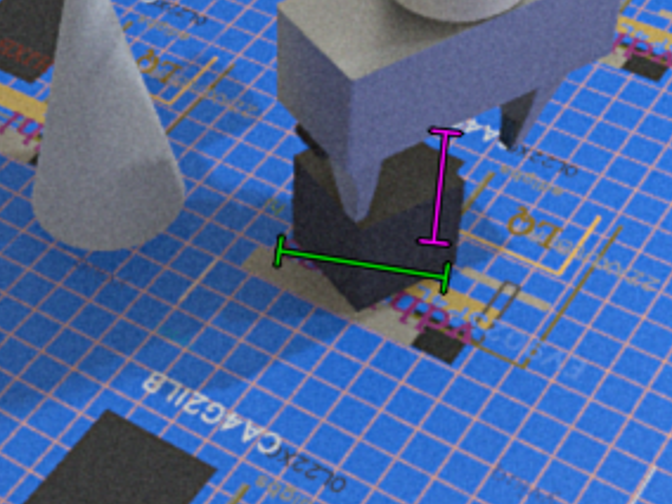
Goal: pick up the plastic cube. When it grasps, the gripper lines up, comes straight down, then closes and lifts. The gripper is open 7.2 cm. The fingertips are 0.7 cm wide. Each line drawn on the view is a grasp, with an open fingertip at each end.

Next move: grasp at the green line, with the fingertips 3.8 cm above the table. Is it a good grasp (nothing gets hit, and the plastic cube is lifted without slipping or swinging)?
No.
